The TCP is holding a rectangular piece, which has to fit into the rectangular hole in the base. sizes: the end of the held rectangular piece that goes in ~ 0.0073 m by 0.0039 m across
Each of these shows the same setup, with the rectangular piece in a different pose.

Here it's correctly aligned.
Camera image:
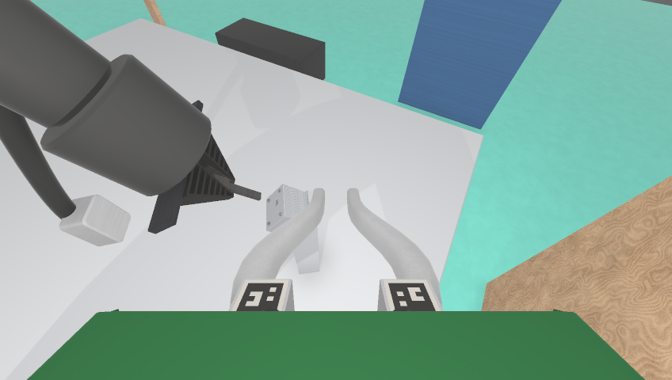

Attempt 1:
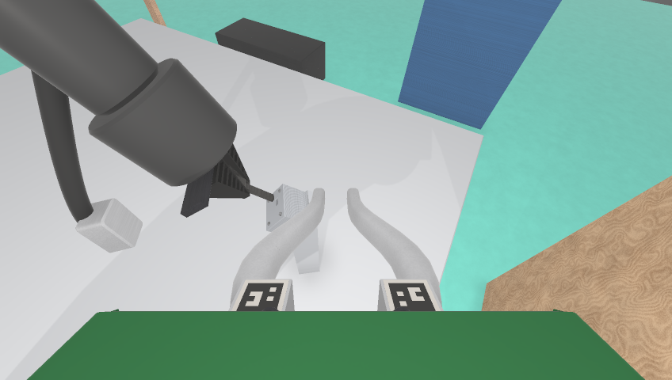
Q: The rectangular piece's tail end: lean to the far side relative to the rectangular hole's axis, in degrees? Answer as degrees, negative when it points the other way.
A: 0

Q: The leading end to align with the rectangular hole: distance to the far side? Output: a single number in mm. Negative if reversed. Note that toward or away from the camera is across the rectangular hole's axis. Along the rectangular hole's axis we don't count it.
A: -4.4

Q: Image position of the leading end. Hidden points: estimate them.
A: x=273, y=198

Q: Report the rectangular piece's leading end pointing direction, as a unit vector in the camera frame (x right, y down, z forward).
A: [0.71, 0.36, 0.61]

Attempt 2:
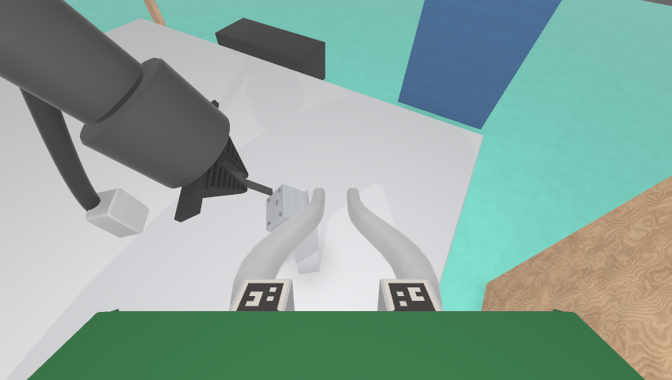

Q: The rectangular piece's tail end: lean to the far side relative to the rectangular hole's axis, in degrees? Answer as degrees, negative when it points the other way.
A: +3

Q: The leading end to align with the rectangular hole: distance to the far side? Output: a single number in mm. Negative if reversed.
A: -6.6

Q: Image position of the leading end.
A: x=271, y=192

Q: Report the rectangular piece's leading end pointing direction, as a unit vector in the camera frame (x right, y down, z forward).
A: [0.75, 0.32, 0.58]

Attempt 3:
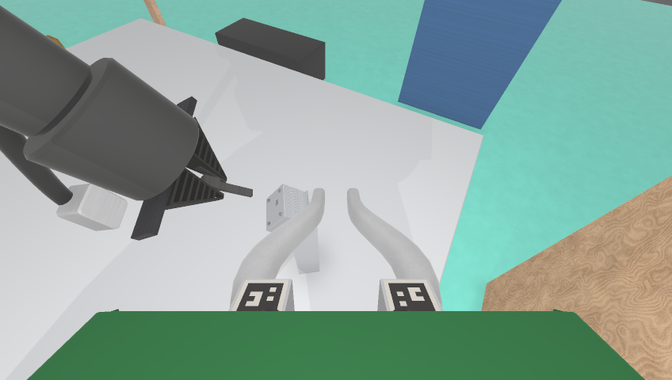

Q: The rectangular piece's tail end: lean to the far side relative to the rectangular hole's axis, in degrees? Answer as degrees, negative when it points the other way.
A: -4

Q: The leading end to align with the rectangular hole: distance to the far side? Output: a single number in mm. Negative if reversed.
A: -7.4

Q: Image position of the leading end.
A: x=252, y=193

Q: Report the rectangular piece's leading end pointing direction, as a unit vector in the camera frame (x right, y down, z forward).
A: [0.71, 0.22, 0.67]

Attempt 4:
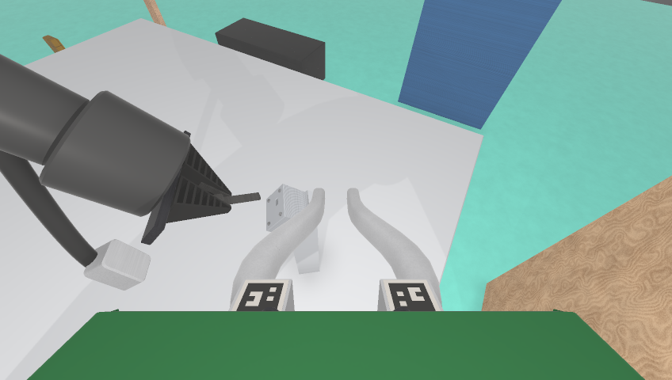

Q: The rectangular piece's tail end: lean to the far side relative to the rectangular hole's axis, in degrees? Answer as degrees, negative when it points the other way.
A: +8

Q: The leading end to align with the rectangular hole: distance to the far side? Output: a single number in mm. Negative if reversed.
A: -3.4

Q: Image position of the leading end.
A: x=259, y=196

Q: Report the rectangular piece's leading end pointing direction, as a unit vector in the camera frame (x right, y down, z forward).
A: [0.86, -0.13, 0.49]

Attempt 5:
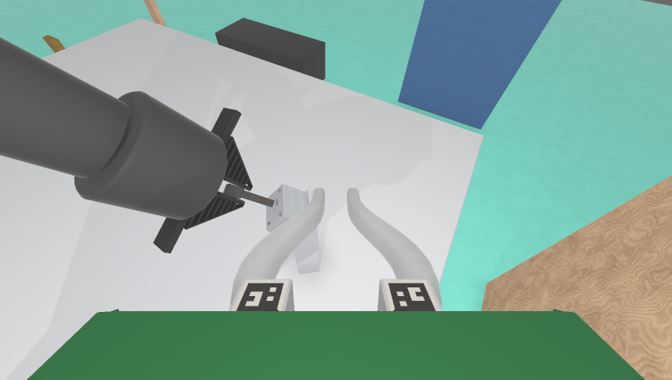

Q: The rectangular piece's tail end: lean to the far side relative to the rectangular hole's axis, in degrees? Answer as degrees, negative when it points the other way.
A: +5

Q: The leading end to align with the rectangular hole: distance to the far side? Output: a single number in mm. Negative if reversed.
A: -3.4

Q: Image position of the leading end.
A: x=272, y=203

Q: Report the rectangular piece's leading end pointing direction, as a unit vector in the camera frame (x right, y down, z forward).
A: [0.77, 0.32, 0.55]

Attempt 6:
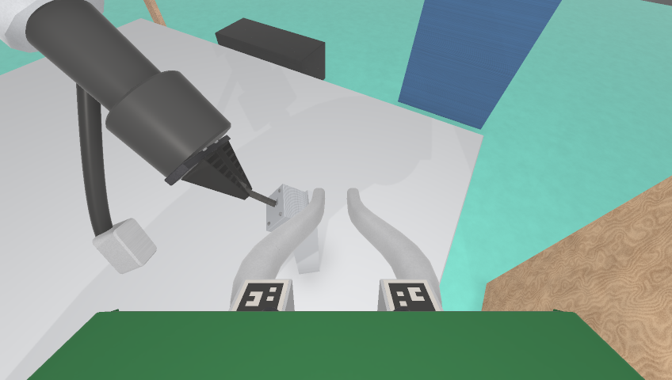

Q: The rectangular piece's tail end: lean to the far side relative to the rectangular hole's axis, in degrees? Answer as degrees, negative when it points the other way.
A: +20

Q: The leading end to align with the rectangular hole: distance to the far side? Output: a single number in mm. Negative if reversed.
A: +2.4

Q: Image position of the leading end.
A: x=275, y=204

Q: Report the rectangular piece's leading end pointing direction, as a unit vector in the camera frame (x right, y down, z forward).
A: [0.86, 0.42, 0.29]

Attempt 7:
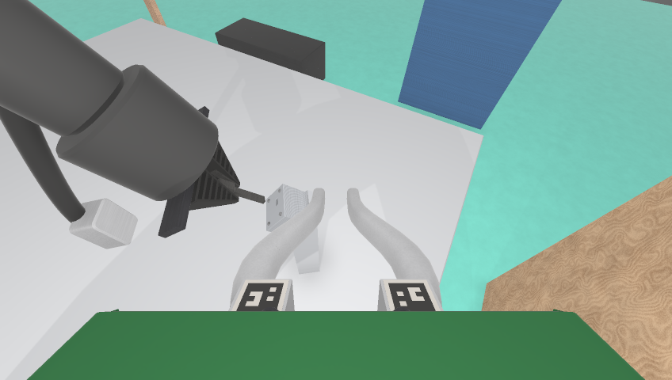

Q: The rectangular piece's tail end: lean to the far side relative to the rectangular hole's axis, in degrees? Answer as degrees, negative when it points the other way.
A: -3

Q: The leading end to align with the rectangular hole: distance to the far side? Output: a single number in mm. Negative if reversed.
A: -3.8

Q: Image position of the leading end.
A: x=264, y=200

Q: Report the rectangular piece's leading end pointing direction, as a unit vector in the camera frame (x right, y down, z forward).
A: [0.70, 0.30, 0.65]
